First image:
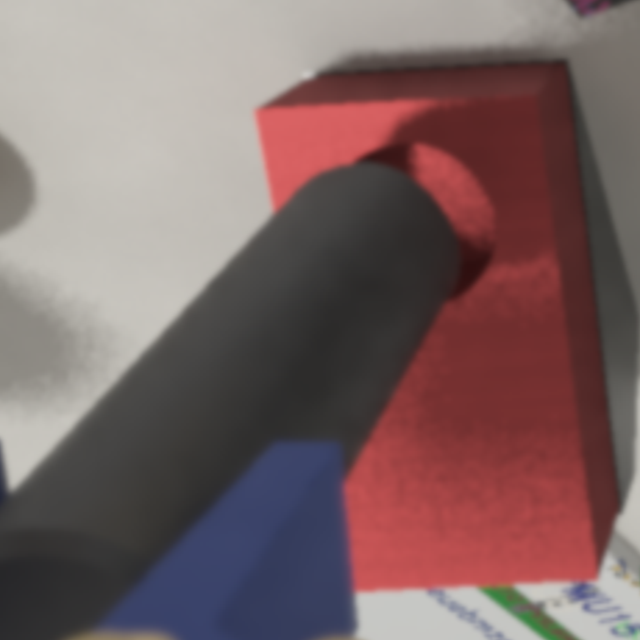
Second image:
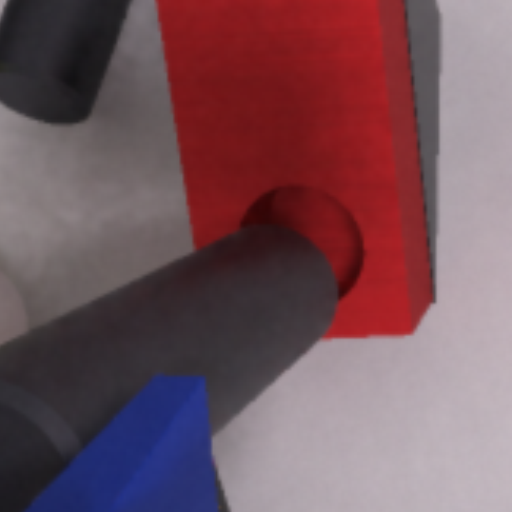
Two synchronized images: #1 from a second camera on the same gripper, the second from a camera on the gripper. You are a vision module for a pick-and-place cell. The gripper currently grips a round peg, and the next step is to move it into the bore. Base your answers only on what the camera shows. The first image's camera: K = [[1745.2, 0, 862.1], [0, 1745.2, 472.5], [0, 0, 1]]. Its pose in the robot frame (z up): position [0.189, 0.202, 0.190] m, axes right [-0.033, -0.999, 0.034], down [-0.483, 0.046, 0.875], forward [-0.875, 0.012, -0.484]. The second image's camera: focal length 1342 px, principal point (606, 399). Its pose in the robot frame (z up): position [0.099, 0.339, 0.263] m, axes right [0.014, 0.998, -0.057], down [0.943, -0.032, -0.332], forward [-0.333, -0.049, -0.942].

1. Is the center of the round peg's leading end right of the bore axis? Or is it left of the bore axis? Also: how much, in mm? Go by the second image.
right, 0.1 mm
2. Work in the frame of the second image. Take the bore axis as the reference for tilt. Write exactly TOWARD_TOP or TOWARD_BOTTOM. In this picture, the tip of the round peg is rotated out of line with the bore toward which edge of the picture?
TOWARD_BOTTOM
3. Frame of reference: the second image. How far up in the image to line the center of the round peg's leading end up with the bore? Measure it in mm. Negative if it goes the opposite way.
2.9
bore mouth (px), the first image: (411, 227)
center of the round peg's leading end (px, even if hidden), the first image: (372, 246)
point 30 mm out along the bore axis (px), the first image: (357, 286)
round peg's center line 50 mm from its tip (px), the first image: (265, 393)
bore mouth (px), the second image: (300, 248)
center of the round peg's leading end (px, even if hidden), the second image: (273, 290)
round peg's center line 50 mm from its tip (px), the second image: (172, 358)
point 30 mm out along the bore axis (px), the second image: (257, 286)
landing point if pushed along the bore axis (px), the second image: (301, 263)
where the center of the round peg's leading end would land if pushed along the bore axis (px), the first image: (409, 207)
